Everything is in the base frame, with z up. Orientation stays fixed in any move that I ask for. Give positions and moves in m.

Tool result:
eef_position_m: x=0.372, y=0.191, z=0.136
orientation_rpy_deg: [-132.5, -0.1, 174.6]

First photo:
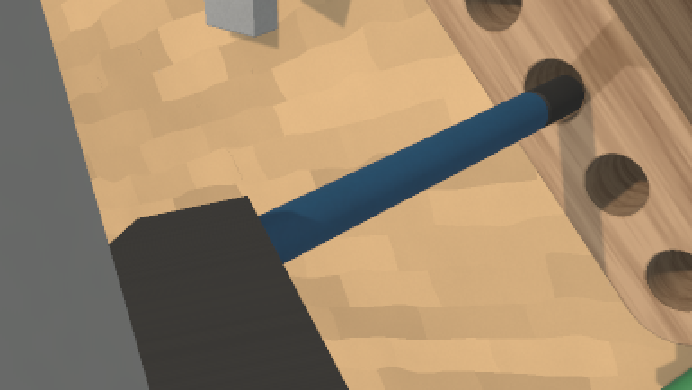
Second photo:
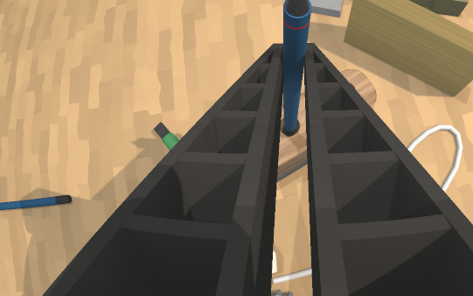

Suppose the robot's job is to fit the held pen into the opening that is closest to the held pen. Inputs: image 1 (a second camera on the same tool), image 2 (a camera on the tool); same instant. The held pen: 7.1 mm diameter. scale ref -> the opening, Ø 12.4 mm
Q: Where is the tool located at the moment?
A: x=0.372, y=0.191, z=0.136
